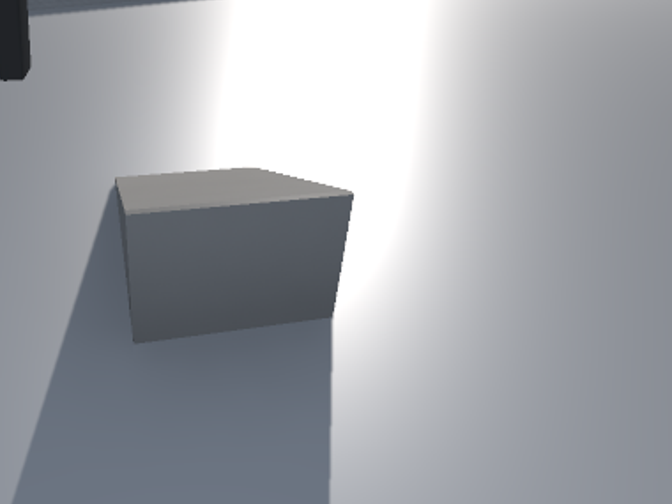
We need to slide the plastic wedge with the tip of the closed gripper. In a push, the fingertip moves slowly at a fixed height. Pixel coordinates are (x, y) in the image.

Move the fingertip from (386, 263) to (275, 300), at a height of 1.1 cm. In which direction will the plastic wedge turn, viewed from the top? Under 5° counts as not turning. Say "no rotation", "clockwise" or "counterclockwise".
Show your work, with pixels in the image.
In the image, it goes mostly left.
The center of mass is at (215, 226). Projected to the push's height, it's at (215, 235).
The push's line passes below the center of mass.
Pushing left, below the center of mass, turns it clockwise.
Answer: clockwise
